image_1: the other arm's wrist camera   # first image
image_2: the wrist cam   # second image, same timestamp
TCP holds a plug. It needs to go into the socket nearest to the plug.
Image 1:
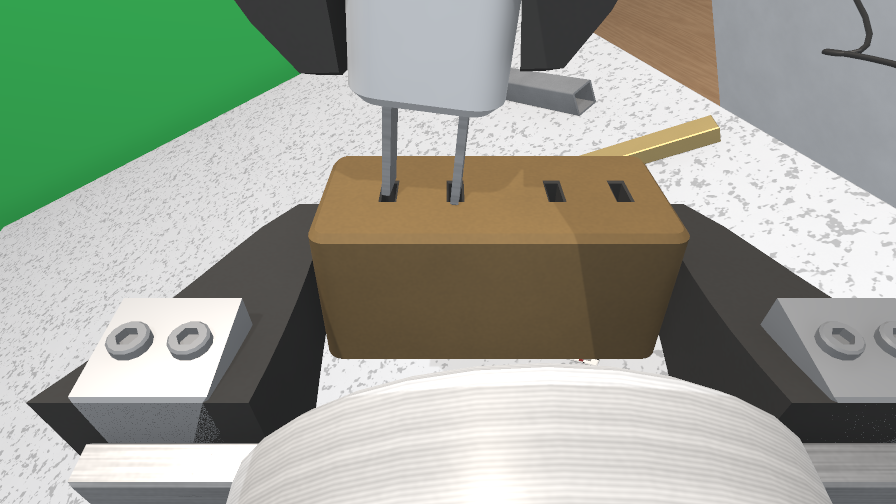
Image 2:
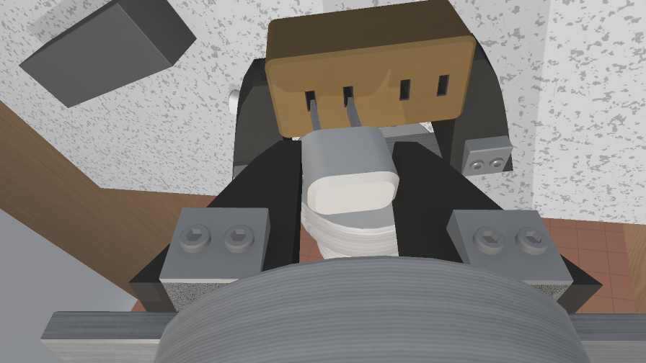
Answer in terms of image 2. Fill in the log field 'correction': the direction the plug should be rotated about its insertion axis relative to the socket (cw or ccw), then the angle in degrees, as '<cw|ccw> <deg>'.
ccw 7

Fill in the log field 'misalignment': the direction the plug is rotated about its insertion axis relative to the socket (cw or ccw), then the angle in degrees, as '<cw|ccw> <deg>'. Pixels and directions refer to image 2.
cw 7

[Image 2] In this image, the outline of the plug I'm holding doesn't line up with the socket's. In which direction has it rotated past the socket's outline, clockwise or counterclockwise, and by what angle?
Clockwise, 7°.

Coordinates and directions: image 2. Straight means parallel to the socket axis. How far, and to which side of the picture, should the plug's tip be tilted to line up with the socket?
5° to the right

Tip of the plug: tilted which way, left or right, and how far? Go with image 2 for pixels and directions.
5° to the left

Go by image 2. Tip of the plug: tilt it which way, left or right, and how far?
5° to the right

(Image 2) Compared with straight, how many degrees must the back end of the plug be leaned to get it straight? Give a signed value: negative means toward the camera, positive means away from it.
-3°

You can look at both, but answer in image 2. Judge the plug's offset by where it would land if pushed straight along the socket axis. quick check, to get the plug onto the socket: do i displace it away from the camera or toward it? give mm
toward the camera, 2.0 mm

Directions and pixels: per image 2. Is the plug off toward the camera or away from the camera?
away from the camera

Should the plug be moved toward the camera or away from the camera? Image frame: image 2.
toward the camera
